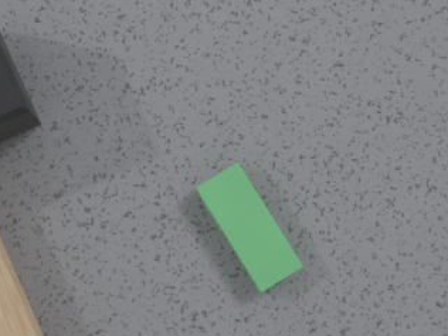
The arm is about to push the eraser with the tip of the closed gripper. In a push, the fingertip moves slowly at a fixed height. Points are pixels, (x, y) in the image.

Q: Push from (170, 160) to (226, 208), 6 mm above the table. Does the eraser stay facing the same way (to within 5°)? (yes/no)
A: yes
